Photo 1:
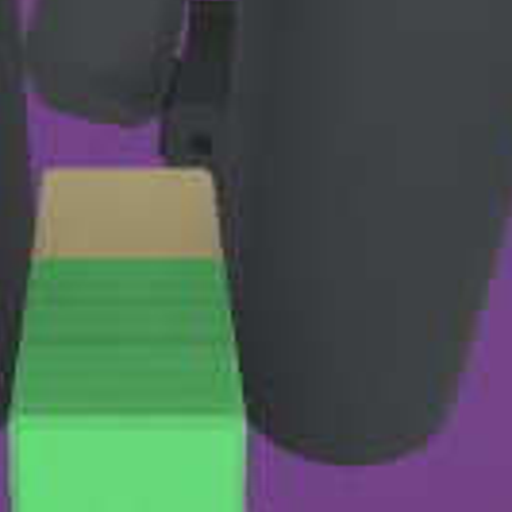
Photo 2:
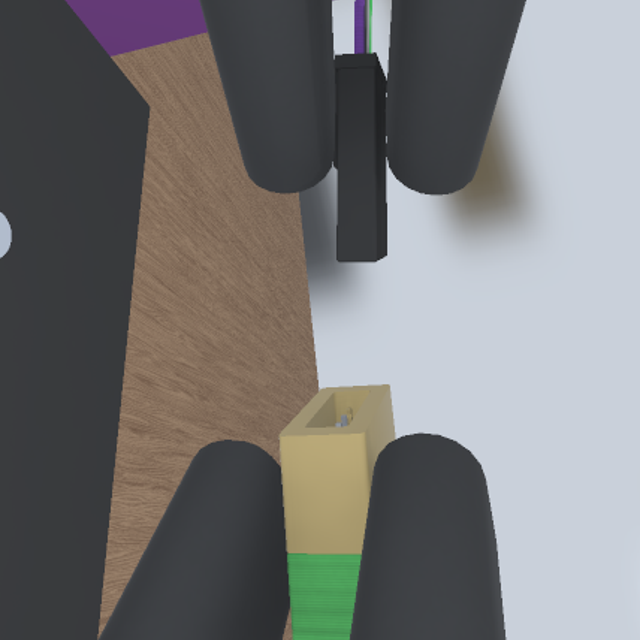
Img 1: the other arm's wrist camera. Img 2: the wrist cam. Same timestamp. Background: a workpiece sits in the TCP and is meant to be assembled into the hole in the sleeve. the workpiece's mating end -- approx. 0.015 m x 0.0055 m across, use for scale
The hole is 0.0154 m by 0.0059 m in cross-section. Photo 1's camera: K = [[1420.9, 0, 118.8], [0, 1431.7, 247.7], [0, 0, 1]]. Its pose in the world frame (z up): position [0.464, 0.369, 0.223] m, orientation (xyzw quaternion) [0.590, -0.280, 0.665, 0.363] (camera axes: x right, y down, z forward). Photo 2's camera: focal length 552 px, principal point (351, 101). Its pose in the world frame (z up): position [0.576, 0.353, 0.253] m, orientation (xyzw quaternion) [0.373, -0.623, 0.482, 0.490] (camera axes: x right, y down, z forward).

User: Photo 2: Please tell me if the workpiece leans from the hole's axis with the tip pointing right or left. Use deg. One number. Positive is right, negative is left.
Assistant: -6

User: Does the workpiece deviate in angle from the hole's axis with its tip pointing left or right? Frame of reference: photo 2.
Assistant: Left

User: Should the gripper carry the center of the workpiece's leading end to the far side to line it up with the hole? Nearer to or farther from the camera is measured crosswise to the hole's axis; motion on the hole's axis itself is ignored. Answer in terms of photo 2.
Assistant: Yes

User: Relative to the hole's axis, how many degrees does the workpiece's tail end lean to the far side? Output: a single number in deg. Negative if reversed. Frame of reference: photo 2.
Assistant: -1

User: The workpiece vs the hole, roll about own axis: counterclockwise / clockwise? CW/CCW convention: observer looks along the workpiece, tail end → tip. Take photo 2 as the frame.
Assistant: Counterclockwise

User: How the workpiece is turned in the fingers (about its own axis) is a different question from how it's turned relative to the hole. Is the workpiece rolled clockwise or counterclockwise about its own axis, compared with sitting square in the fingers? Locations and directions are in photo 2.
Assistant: Clockwise
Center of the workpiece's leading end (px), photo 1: (196, 196)
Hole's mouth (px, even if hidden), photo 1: (127, 310)
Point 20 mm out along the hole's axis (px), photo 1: (127, 192)
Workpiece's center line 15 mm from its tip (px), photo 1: (207, 131)
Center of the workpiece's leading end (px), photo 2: (364, 259)
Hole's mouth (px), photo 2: (340, 407)
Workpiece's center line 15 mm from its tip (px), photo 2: (363, 156)
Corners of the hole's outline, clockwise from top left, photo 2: (334, 391), (371, 390), (348, 426), (303, 428)
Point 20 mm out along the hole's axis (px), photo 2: (326, 259)
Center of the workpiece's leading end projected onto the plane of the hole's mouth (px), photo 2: (379, 405)
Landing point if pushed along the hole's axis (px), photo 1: (209, 313)

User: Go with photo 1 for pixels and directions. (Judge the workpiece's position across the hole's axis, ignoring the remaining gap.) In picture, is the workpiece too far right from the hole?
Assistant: Yes

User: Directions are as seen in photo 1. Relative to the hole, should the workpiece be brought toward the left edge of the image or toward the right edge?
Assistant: It should be brought toward the left edge.
